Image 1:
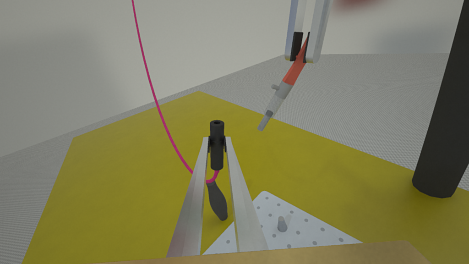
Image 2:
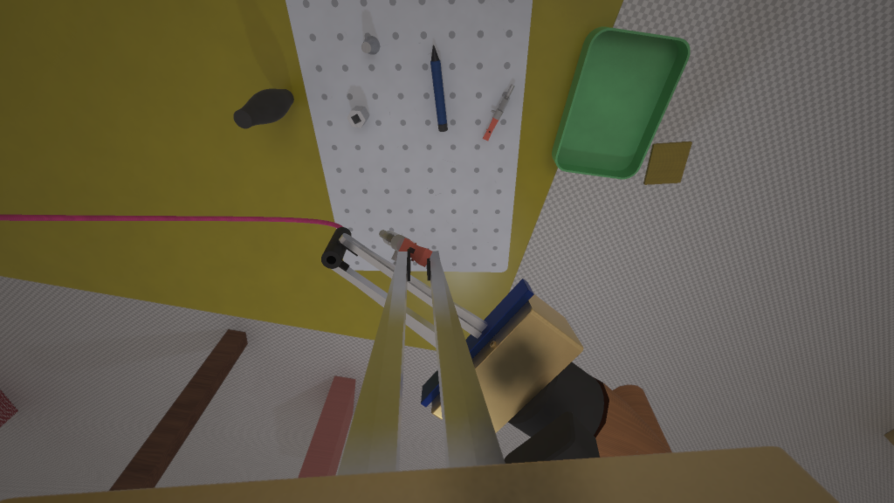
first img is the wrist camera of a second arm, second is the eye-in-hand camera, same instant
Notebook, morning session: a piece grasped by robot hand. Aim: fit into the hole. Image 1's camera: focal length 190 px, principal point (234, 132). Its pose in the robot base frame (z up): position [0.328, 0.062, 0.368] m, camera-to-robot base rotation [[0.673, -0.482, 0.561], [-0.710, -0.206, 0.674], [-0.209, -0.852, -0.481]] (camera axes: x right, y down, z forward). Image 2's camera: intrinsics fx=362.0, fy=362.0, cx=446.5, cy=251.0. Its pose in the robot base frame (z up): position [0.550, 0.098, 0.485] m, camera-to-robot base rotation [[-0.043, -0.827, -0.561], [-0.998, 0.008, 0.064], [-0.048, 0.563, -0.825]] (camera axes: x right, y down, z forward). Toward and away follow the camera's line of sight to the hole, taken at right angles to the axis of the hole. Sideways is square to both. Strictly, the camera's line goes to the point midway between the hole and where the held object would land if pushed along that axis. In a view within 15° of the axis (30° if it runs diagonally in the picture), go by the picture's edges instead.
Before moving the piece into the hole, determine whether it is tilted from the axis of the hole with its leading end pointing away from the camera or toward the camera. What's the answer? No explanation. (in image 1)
away
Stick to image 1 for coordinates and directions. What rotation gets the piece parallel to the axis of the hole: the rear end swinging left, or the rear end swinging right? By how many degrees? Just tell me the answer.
left, 20.2°
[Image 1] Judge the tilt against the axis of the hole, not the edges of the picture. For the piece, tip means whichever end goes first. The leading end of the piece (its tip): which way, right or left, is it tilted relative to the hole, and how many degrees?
Left, 20.2°
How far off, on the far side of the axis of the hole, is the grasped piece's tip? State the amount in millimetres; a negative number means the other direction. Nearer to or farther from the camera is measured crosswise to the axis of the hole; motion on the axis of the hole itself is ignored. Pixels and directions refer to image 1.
-11.4
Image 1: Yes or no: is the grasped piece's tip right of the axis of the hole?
yes
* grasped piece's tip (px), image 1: (259, 129)
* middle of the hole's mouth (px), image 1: (217, 122)
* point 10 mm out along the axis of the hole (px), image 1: (217, 112)
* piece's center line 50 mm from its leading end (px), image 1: (293, 73)
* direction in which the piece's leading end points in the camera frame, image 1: [-0.38, 0.75, 0.54]
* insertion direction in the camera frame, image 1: [-0.05, 0.88, 0.46]
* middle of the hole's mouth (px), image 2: (331, 260)
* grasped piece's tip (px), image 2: (382, 233)
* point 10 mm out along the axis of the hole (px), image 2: (328, 266)
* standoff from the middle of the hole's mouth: 1.8 mm
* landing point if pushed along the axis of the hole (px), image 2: (383, 232)
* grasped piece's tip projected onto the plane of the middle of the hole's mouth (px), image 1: (259, 131)
